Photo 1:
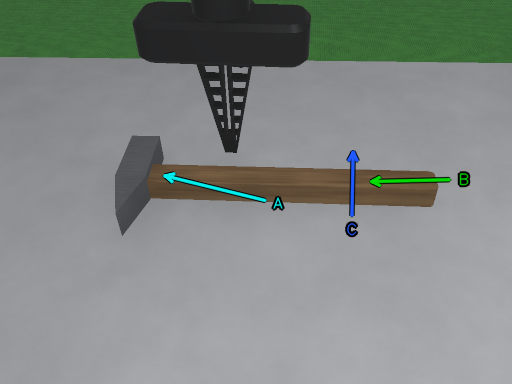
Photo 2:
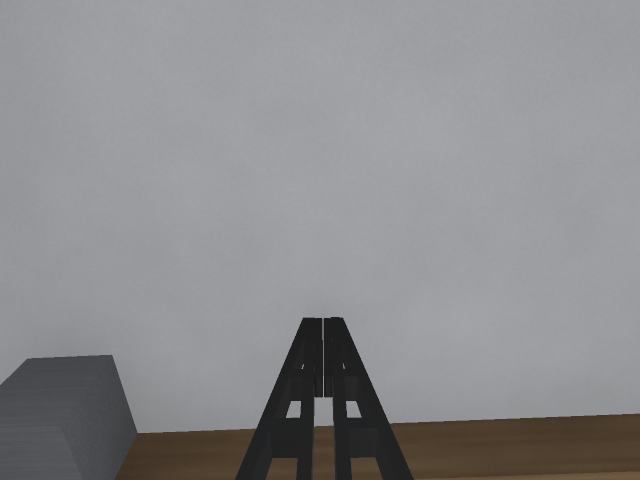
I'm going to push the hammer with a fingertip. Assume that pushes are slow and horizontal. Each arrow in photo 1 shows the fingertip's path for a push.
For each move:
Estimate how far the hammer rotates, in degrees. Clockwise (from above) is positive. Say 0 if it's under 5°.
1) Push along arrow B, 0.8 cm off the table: 0
